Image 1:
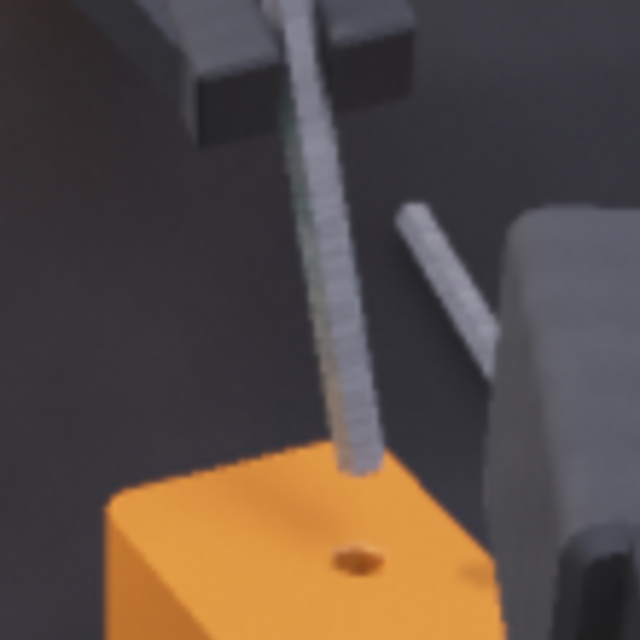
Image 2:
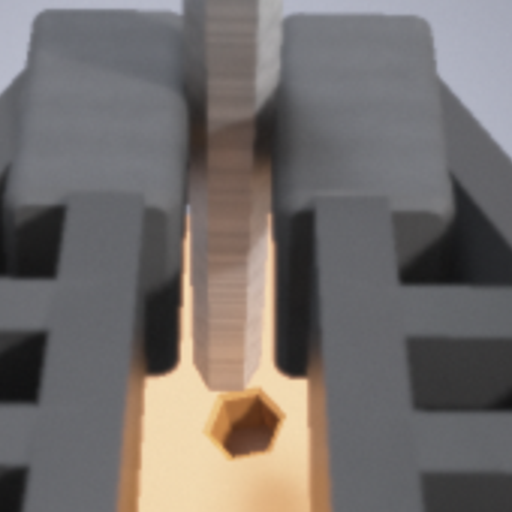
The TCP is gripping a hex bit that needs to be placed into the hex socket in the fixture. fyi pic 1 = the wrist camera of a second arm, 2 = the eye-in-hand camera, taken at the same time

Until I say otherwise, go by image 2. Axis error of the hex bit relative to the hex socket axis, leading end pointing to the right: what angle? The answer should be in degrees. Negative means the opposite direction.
-5

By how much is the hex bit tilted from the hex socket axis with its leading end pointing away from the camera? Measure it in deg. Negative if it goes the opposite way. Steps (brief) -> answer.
Leading end at (226, 364)
30 mm back along its center line: (230, 163)
If it were straight, that would be at (142, 81)
The difference has a component of 96.8 px nearer to the camera
At about 18.24 px/mm, that's 96.8 / 18.24 = 5.3 mm
Its top leans asin(5.3 / 30) = 10° that way, so its leading end points further from the camera
So: 10

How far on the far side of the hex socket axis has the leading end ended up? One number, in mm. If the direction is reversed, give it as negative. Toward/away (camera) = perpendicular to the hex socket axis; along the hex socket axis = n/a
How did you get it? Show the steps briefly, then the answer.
Image 2: leading end at (226, 364), hex socket at (244, 423)
Image 1: leading end at (361, 468), hex socket at (358, 559)
Let g be the gap along the axis, d the offset away from image 2's camera, and s the offset to the right in image 2
s ≈ 0.0 mm
In image 2 it looks 3.5 mm out along the axis: 0.43 g + 0.9 d = 3.5
In image 1 it looks 7.2 mm out along the axis: 0.83 g - 0.45 d - 0.32 s = 7.2
Solving: g = 8.6 mm, d = -0.2 mm
So: -0.2

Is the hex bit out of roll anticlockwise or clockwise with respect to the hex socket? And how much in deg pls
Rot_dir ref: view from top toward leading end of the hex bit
Clockwise, 10 deg
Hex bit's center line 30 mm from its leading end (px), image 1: (305, 115)
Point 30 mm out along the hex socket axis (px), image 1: (372, 228)
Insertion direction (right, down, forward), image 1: [0.00, 0.85, 0.52]
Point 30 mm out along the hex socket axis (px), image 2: (169, 171)
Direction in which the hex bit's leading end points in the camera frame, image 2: [-0.02, 0.40, 0.92]
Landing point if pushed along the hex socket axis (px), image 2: (244, 426)
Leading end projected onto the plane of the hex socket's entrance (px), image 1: (357, 558)
